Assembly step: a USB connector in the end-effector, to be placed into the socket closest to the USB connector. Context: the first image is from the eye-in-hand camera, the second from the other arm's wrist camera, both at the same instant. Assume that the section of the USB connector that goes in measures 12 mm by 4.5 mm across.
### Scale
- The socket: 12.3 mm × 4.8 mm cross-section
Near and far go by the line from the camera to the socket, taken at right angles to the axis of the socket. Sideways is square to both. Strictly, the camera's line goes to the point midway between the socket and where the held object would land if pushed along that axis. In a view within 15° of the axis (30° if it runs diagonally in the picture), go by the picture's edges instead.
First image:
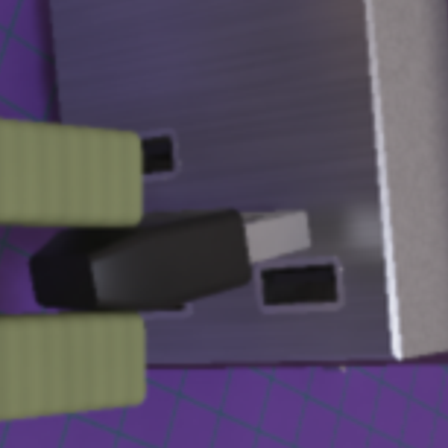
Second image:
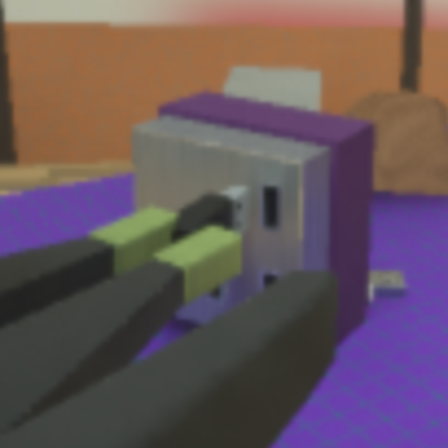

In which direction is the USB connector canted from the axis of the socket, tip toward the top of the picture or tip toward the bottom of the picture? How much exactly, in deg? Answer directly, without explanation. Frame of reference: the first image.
up, 8 degrees
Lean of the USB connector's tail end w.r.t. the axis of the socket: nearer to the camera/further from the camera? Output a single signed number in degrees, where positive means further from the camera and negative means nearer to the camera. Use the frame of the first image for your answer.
-1
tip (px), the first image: [271, 230]
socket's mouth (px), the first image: [298, 285]
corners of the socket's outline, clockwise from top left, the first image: [260, 268], [335, 263], [338, 302], [263, 306]
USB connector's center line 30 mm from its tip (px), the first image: [76, 278]
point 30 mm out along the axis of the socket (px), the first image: [104, 303]
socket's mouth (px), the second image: [270, 207]
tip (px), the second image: [240, 207]
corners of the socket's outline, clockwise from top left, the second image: [263, 184], [278, 187], [278, 230], [263, 226]
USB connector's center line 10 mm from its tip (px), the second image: [223, 219]
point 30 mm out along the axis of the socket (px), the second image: [204, 244]
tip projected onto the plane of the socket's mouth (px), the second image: [248, 202]
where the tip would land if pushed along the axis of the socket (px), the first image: [293, 229]
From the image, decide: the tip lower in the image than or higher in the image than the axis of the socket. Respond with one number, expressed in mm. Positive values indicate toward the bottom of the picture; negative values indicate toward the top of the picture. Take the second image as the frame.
-3.9
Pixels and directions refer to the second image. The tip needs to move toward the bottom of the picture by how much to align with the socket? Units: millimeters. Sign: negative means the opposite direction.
+3.9
